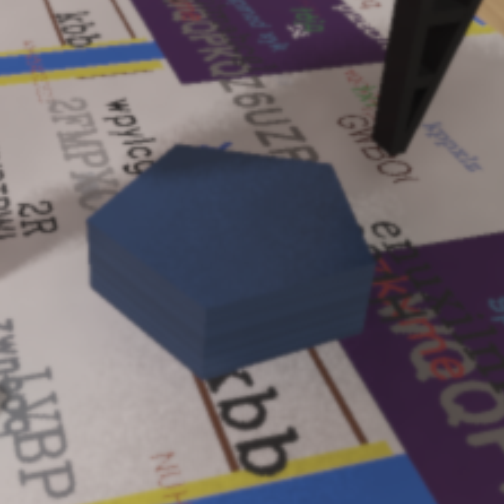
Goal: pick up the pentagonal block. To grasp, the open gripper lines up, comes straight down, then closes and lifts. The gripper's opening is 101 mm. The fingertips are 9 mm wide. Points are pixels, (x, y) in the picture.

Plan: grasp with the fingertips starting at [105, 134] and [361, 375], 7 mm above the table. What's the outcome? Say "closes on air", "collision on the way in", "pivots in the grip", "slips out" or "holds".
holds
